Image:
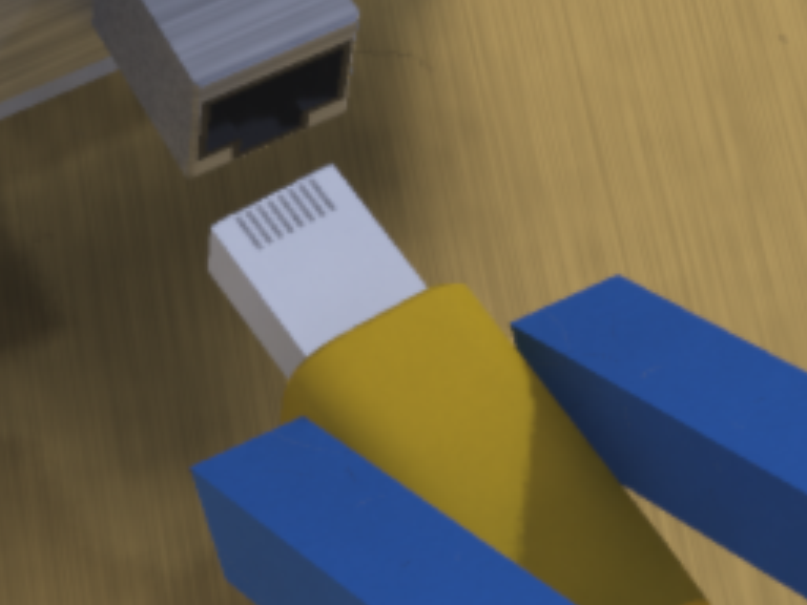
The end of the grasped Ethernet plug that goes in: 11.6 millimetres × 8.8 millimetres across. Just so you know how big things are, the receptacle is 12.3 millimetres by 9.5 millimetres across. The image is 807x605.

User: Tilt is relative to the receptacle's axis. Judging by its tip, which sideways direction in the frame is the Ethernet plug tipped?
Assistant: Left
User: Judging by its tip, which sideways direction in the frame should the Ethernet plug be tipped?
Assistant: Right
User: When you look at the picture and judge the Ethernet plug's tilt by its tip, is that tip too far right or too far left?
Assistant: The tip is too far left.
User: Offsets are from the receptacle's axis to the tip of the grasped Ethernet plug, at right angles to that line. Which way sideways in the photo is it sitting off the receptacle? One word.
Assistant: left
